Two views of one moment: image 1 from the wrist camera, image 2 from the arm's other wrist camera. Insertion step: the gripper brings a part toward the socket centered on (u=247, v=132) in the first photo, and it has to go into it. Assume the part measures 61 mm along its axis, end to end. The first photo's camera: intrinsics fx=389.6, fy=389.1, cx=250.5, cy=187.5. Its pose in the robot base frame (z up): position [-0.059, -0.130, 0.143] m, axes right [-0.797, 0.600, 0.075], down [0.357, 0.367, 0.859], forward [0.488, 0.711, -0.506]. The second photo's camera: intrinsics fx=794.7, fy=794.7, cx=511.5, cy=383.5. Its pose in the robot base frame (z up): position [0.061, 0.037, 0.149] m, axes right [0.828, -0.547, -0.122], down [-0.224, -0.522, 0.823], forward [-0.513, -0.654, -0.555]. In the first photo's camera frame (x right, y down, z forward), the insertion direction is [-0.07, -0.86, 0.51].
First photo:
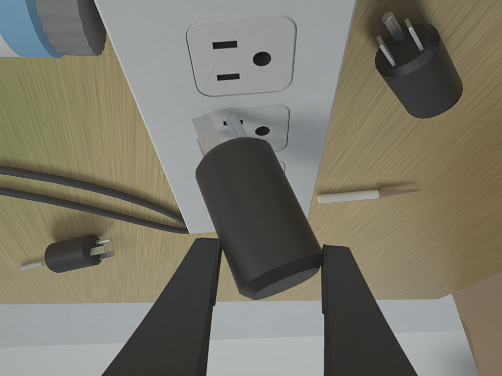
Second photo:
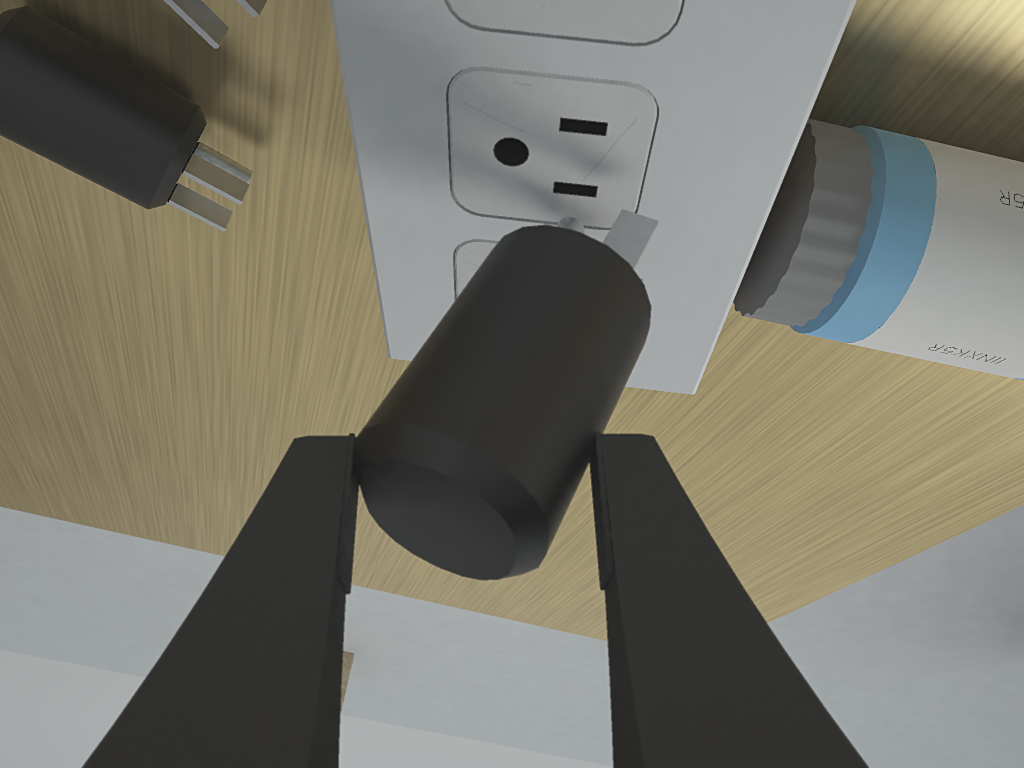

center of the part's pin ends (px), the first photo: (216, 123)
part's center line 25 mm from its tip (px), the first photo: (241, 181)
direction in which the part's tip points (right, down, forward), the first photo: [-0.37, -0.84, 0.39]
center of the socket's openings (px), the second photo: (547, 156)
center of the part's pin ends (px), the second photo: (604, 237)
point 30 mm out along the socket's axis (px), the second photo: (526, 298)
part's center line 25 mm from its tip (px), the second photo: (548, 332)
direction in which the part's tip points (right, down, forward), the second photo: [0.41, -0.69, 0.60]
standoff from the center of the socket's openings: 4.5 mm
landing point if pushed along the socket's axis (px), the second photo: (606, 218)
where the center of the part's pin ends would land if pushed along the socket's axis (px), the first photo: (215, 113)
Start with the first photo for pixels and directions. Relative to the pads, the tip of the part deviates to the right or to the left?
left
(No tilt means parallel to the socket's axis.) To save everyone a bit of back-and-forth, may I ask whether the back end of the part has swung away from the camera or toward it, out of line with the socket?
Away
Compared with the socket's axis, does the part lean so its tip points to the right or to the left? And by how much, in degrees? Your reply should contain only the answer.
17.5 deg left
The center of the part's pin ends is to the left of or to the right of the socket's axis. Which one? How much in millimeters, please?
11.4 mm left
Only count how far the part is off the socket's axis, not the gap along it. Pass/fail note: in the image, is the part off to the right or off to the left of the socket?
Off to the left
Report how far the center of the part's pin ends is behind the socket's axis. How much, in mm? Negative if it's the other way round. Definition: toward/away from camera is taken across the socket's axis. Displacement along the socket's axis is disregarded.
-11.9
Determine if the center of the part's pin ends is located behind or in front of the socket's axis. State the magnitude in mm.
11.9 mm in front
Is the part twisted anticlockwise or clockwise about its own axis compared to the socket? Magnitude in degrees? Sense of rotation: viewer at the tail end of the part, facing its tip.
0.4 deg clockwise
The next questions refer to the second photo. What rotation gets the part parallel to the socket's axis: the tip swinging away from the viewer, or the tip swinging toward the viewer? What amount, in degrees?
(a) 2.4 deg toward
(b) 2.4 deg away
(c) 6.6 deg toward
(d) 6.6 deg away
c
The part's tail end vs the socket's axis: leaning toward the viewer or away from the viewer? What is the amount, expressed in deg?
6.6 deg toward
